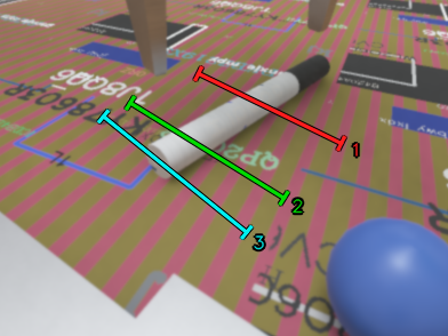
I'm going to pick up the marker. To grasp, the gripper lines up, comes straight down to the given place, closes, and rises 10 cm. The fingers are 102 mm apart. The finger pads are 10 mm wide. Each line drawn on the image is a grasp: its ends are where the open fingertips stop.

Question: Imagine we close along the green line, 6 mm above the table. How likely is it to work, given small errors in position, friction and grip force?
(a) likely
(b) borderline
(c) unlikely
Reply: a
